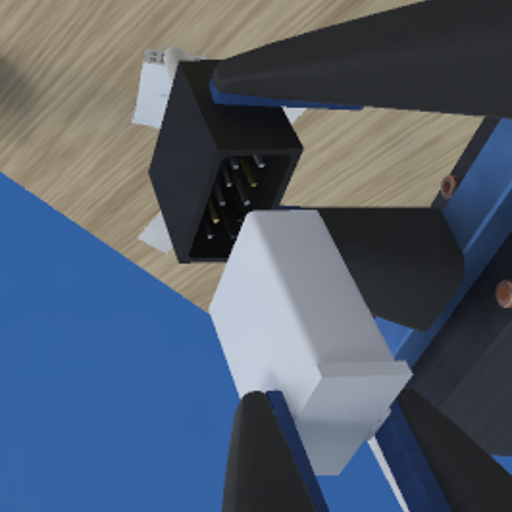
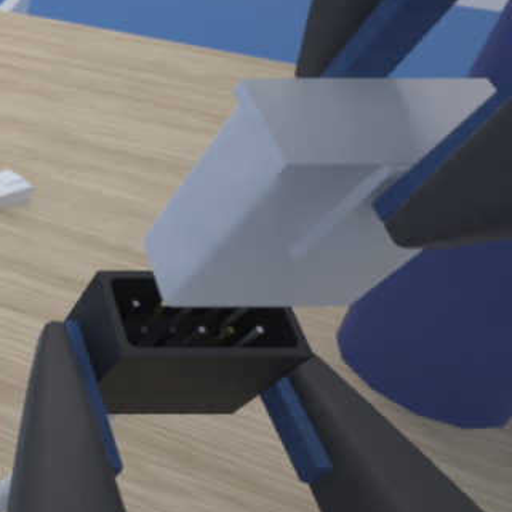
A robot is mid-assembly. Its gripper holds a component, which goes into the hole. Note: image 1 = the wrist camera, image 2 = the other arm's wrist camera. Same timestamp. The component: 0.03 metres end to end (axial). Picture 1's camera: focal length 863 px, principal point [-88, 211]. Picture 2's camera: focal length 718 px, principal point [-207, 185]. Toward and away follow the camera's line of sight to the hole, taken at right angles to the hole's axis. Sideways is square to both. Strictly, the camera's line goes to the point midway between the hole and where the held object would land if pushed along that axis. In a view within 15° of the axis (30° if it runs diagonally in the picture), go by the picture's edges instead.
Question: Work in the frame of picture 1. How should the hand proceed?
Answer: It's lined up and straight, so slide it straight in.
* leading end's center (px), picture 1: [259, 262]
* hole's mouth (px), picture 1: [237, 209]
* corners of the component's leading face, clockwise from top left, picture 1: [247, 209], [319, 208], [270, 308], [206, 310]
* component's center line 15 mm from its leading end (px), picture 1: [292, 340]
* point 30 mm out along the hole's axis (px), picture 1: [300, 358]
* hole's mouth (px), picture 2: [201, 311]
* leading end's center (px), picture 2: [242, 270]
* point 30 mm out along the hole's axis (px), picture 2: [323, 188]
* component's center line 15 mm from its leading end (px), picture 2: [307, 205]
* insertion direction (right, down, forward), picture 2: [0.00, 0.60, 0.80]
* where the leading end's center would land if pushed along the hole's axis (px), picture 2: [201, 311]
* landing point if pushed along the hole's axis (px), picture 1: [237, 209]
